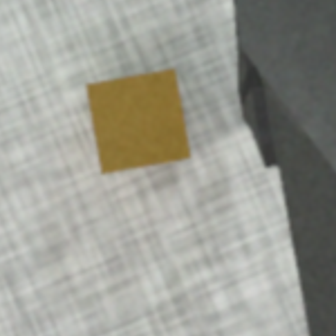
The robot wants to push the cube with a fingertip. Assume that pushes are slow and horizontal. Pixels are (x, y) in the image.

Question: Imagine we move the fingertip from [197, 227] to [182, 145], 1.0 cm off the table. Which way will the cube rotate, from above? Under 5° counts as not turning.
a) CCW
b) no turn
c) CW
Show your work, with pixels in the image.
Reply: In the image, it goes mostly up.
The center of mass is at [137, 123].
The push's line passes right of the center of mass.
Pushing up, right of the center of mass, turns it counterclockwise.
Answer: a
